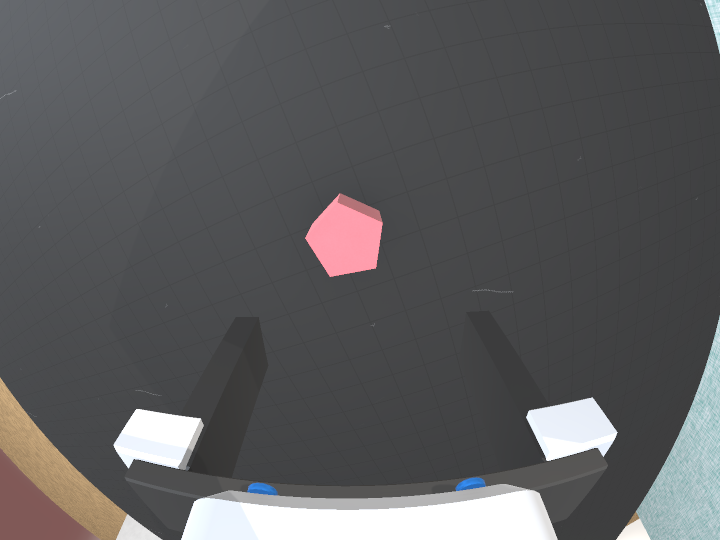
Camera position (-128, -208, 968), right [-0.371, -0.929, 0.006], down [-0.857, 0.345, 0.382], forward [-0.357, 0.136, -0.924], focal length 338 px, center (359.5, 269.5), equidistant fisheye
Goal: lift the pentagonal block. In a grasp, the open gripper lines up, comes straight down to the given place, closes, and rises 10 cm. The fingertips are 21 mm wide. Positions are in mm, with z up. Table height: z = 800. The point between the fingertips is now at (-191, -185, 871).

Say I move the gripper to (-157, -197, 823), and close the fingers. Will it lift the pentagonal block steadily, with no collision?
No

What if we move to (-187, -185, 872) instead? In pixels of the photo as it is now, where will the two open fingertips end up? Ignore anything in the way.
(259, 334) and (459, 329)

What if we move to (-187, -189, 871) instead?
(267, 328) and (467, 322)

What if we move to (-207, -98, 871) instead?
(140, 409) and (270, 425)

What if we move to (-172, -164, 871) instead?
(193, 315) and (388, 314)
